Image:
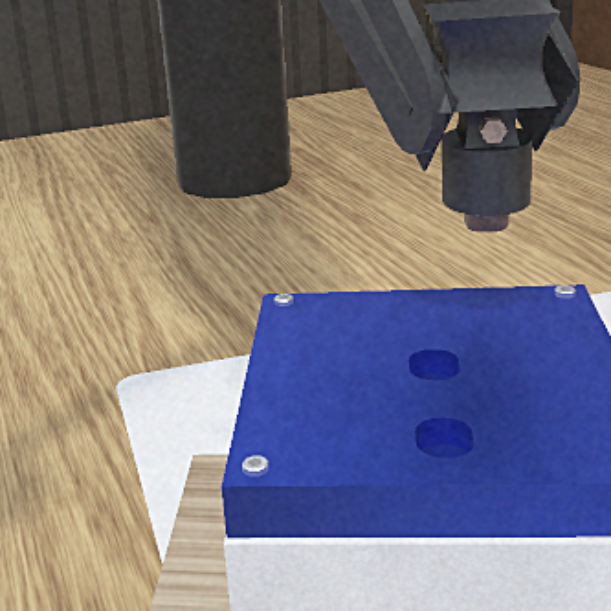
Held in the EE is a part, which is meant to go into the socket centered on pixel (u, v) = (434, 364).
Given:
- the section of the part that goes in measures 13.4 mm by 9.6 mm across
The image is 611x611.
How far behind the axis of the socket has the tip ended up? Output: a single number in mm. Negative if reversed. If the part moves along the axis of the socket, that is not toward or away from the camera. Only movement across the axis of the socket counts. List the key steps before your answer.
Tip at (486, 223), socket at (434, 364)
Gap along the axis ≈ 18.7 mm
Pushed straight in, it lands at (484, 298)
Its miss has a component of 66.2 px away from the viewer
Scale that way ≈ 1.92 px/mm
Offset = 66.2 / 1.92 = 34.5 mm
Answer: 34.5
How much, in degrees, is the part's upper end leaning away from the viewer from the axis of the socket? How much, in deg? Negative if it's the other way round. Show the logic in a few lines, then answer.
Tip at (486, 223)
30 mm back along its center line: (486, 93)
If it were straight, that would be at (488, 93)
The difference has a component of 0.9 px away from the viewer
At about 1.02 px/mm, that's 0.9 / 1.02 = 0.9 mm
Its upper end leans asin(0.9 / 30) = 2° that way, so its tip points toward the viewer
Answer: 2
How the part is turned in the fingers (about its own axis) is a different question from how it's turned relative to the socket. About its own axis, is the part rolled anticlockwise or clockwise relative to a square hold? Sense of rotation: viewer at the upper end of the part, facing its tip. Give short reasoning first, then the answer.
Across its tip, its midline runs from (465, 224) to (506, 222)
Square in the fingers, that would run from (468, 227) to (503, 220)
So it's rolled about 23° clockwise
Answer: clockwise
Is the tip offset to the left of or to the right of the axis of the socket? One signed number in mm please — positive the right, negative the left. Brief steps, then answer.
Tip at (486, 223), socket at (434, 364)
Gap along the axis ≈ 18.7 mm
Pushed straight in, it lands at (484, 298)
Its miss has a component of 50.2 px to the right
Scale that way ≈ 4.58 px/mm
Offset = 50.2 / 4.58 = 11.0 mm
Answer: 11.0
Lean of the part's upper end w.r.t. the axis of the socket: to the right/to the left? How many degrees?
1° left
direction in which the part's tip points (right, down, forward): [0.08, 0.93, 0.36]
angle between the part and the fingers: 50°
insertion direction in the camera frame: [0.07, 0.92, 0.39]
